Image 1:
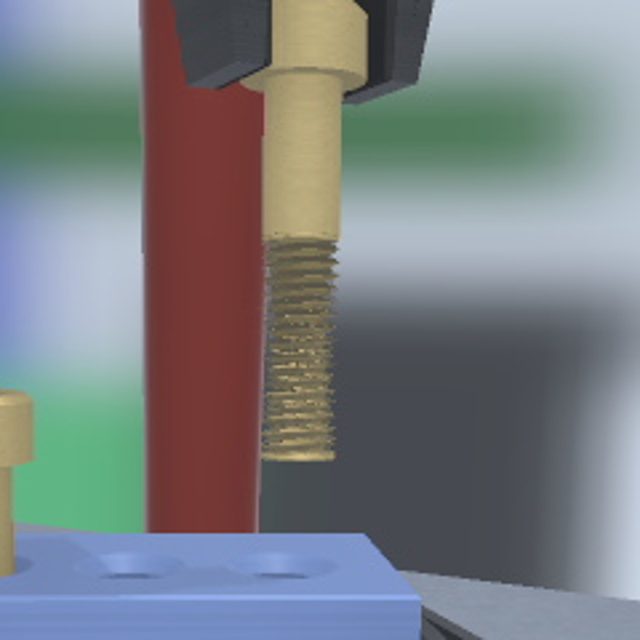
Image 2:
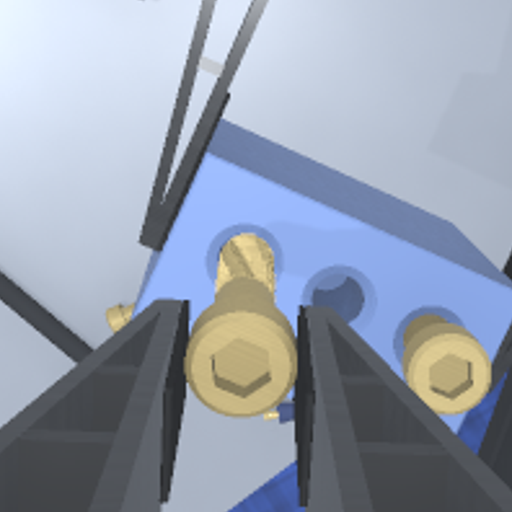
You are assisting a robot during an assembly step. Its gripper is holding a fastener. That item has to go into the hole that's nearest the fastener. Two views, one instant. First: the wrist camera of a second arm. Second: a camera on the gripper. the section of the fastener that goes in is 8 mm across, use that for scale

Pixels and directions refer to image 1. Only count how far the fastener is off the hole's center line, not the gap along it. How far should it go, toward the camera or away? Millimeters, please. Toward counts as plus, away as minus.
-2.5 mm
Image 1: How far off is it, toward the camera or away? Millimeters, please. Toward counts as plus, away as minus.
+2.5 mm
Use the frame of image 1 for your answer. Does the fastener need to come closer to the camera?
No.
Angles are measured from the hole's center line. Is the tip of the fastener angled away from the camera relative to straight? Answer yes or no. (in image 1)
no
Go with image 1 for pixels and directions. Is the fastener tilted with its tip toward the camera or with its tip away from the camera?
It's tilted 4° with its tip toward the camera.
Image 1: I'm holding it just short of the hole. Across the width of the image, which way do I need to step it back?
To the left.
